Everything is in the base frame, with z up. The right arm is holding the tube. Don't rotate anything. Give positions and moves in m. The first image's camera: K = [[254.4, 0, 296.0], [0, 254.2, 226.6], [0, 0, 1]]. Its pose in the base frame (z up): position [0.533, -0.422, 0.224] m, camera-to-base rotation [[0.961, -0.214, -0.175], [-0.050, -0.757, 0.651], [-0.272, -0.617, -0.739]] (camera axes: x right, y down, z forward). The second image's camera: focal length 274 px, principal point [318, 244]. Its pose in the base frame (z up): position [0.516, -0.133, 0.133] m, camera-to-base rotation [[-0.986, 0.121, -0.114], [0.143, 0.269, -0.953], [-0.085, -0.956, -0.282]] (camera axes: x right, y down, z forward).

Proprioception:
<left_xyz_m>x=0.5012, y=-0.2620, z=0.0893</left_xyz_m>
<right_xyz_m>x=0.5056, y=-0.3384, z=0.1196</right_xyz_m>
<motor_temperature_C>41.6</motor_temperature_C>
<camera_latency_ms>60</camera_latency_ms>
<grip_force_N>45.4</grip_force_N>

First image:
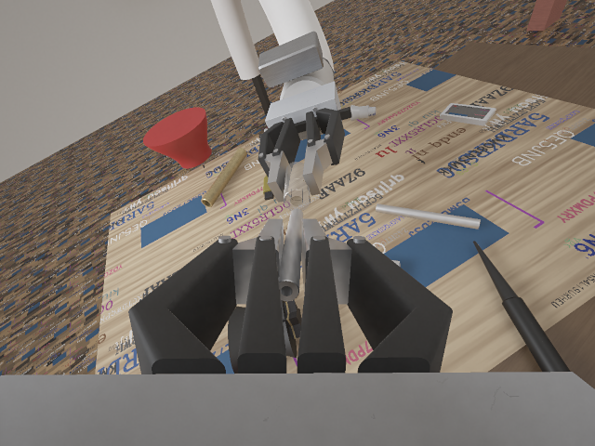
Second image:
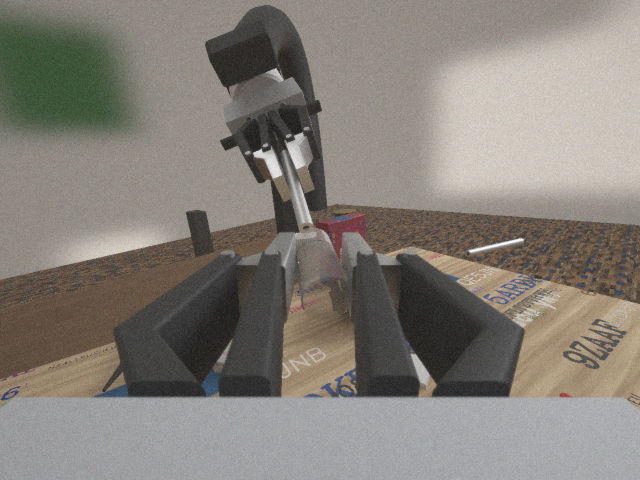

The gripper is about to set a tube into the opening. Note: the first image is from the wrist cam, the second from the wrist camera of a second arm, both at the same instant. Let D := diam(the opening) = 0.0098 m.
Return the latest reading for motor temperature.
41.6 C
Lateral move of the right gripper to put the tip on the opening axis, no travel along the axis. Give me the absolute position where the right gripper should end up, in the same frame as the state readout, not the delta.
x=0.5052, y=-0.3387, z=0.1181
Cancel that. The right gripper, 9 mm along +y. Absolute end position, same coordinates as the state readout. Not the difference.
x=0.5056, y=-0.3294, z=0.1196
